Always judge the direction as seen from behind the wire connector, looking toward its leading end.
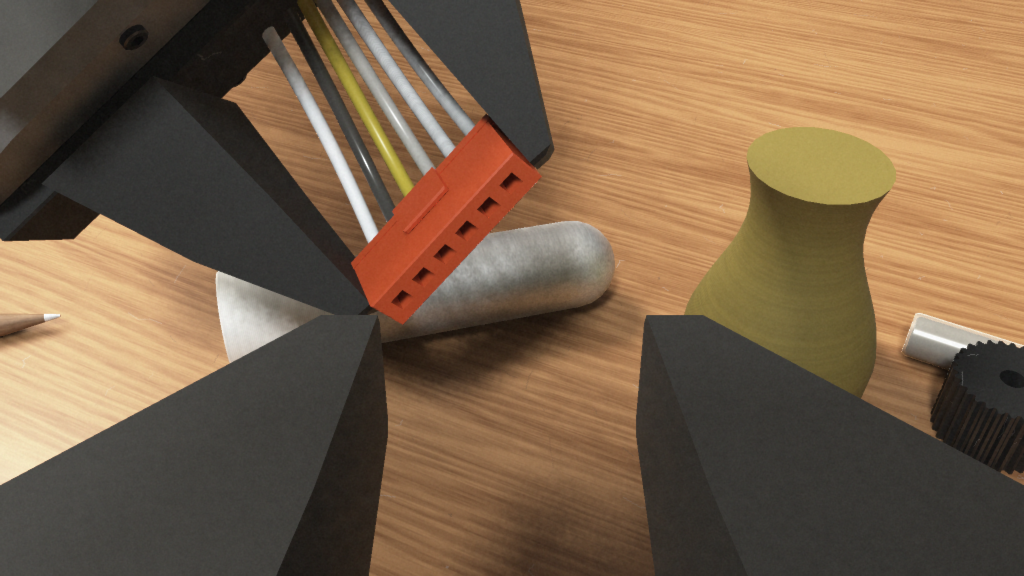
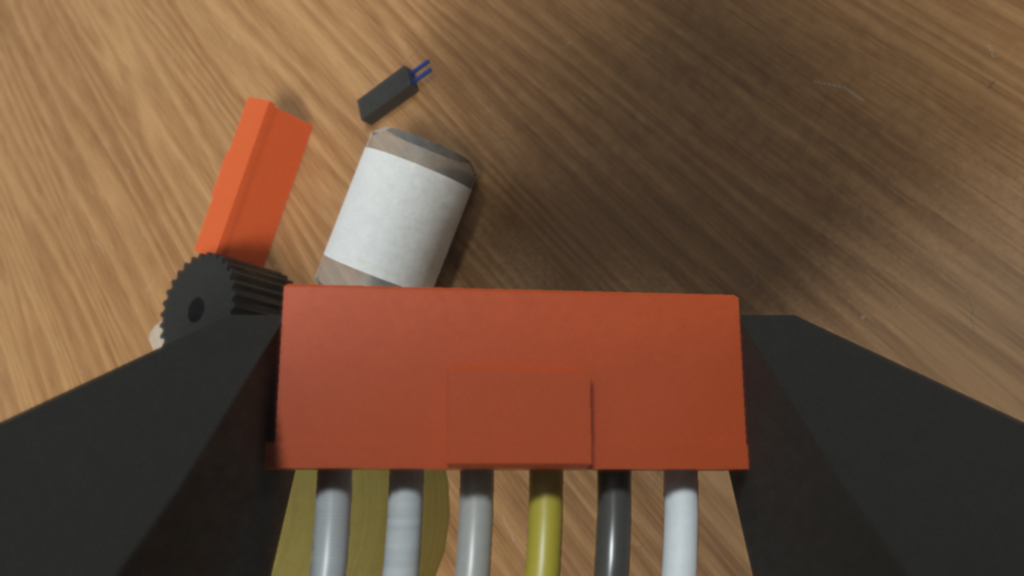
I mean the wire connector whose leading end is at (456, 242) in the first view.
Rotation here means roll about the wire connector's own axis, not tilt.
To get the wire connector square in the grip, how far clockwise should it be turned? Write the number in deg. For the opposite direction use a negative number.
-7
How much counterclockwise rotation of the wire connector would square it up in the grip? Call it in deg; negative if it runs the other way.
7
